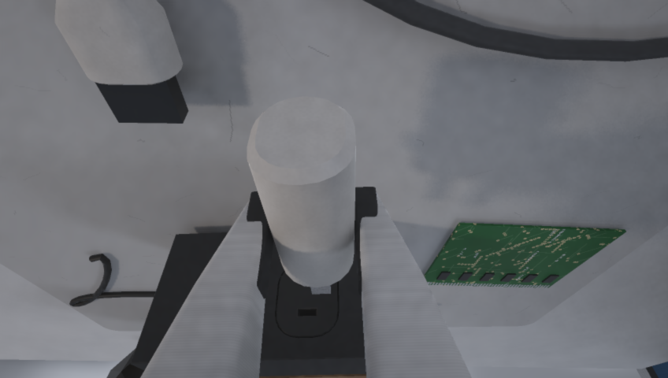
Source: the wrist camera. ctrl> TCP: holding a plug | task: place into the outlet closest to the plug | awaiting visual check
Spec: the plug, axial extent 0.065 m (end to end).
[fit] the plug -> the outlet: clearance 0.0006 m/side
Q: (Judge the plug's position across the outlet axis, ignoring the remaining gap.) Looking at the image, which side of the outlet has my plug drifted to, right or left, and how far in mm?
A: Right, 7.0 mm

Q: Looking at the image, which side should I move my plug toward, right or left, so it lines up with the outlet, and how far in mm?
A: Left, 7.0 mm

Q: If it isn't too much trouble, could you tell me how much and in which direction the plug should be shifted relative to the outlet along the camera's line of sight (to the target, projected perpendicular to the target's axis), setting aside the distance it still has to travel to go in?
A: 4.7 mm away from the camera
